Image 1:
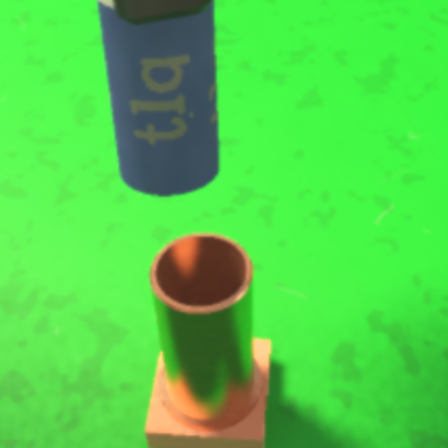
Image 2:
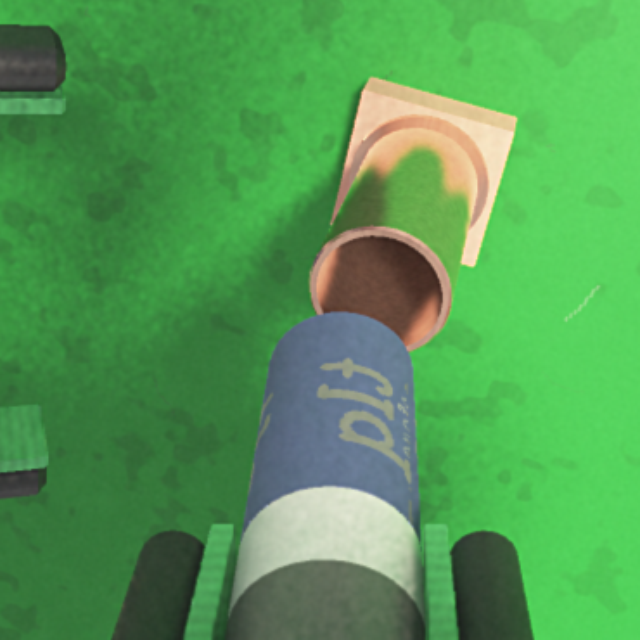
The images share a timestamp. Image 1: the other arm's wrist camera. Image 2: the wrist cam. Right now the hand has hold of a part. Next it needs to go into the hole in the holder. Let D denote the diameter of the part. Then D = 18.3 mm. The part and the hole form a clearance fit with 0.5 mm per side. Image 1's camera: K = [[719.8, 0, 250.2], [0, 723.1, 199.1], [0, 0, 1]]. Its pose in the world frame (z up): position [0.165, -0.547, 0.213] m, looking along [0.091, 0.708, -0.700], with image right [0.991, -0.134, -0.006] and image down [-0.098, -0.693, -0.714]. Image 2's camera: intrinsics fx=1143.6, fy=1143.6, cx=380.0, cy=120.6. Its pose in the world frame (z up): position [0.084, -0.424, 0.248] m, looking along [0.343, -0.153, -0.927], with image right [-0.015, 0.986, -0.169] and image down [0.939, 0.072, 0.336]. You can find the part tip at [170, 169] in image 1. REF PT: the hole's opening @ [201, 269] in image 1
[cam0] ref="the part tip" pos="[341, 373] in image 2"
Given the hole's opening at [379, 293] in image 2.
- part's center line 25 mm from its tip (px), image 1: [159, 39]
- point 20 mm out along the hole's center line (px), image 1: [195, 202]
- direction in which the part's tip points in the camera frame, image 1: [0.01, 0.82, 0.57]
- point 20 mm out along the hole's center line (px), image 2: [353, 364]
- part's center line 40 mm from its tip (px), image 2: [327, 616]
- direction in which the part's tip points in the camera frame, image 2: [0.00, -0.36, 0.93]
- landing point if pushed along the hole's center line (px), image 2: [379, 269]
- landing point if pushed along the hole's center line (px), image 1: [181, 271]

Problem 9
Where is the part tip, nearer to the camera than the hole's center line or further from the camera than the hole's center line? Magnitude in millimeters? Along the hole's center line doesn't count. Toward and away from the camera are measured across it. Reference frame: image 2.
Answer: nearer, 3.9 mm

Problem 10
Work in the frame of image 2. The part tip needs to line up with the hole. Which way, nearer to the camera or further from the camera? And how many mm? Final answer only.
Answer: further, 3.9 mm

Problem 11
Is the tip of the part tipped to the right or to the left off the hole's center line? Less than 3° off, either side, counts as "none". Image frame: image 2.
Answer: left

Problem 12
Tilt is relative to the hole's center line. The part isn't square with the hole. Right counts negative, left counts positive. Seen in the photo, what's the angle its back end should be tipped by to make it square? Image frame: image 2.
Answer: 10°
